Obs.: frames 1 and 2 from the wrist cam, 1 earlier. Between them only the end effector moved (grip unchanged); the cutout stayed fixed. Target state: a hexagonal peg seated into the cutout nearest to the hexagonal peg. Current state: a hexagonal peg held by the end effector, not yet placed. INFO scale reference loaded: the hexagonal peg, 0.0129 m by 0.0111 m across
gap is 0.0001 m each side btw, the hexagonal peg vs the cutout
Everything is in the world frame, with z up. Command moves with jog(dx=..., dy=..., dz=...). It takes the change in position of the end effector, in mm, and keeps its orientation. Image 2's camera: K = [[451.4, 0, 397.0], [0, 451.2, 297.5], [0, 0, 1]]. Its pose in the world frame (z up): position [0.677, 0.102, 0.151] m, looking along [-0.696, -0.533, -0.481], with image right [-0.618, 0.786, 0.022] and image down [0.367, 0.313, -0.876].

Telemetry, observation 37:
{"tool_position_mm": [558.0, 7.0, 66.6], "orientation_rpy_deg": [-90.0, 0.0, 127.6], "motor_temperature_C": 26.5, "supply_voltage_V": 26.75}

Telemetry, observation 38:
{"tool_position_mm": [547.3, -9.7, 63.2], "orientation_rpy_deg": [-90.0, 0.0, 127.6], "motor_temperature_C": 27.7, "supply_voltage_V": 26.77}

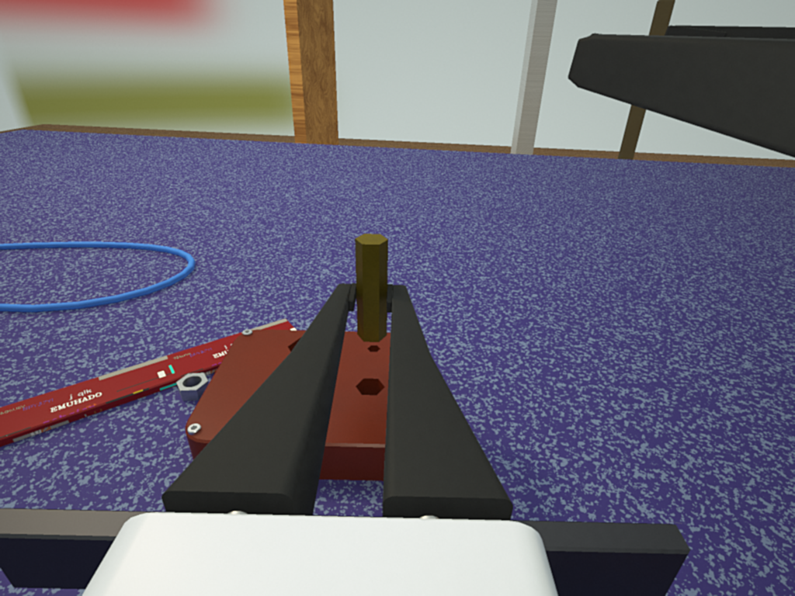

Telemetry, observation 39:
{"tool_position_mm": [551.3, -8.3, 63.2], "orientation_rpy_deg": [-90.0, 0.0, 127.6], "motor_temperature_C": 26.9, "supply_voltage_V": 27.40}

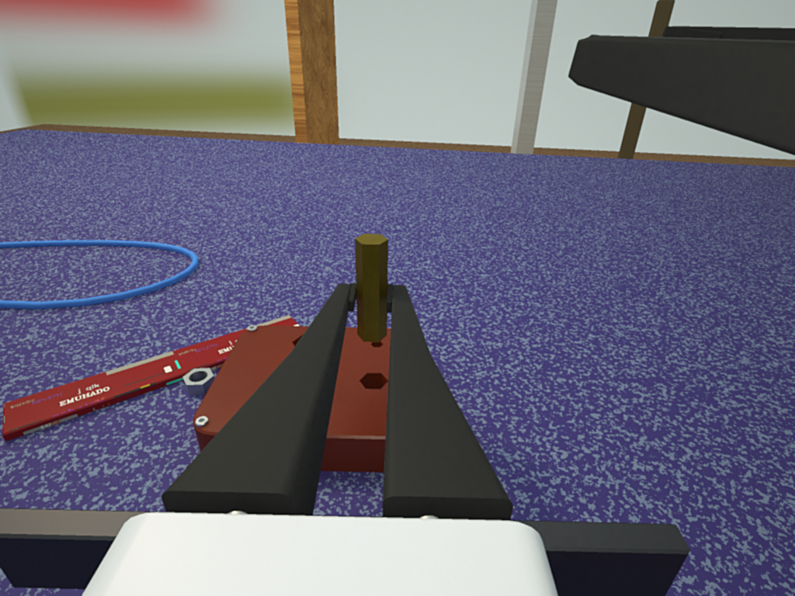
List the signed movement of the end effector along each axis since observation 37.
[-6.7, -15.3, -3.4]
